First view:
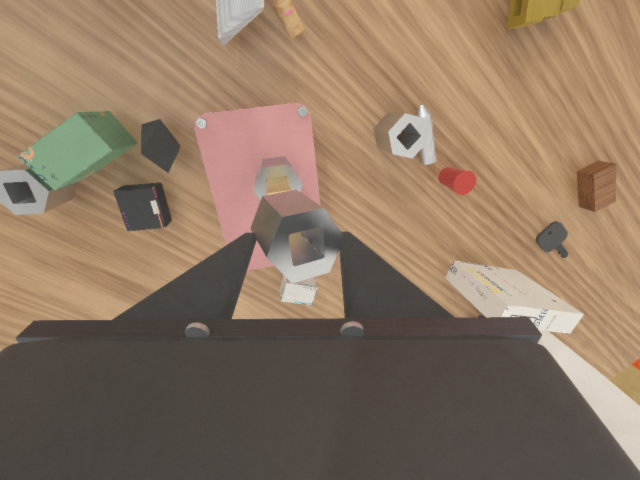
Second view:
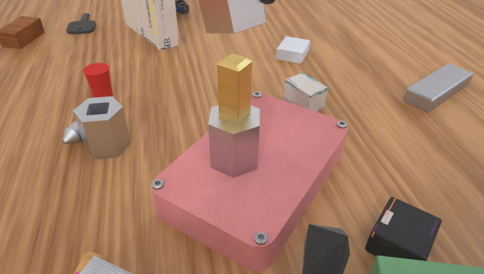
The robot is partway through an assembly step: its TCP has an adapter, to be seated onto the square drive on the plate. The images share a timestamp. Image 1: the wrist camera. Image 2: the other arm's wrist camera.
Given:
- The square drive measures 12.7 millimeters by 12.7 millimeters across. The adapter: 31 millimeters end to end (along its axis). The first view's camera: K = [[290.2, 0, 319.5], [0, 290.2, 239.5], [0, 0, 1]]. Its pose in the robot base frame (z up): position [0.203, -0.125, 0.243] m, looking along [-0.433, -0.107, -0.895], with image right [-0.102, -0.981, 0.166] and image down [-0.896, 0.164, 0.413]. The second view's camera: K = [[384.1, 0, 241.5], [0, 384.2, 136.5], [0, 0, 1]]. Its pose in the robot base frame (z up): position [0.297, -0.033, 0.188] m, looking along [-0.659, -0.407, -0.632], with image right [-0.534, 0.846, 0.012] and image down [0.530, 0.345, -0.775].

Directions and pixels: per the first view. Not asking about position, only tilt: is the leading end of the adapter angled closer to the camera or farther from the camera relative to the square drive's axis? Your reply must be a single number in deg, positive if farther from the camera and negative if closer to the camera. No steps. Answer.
1
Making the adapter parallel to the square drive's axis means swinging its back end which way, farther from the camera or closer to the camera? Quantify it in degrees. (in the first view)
Farther, 1°
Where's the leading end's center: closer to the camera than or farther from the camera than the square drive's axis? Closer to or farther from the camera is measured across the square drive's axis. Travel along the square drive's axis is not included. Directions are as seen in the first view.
Farther
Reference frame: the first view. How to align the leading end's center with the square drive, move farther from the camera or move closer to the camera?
Closer
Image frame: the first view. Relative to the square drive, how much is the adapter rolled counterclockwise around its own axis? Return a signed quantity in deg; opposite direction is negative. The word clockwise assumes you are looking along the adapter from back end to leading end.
-1
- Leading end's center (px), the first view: [283, 220]
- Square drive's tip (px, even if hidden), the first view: [280, 204]
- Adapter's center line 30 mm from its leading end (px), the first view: [306, 245]
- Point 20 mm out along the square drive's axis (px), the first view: [282, 218]
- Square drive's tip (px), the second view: [234, 58]
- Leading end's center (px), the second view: [237, 23]
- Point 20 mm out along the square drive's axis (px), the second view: [234, 18]
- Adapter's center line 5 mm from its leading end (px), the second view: [235, 12]
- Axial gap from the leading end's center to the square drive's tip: 17.0 mm
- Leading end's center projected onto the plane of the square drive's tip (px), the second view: [237, 57]
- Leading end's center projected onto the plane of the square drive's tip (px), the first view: [281, 209]
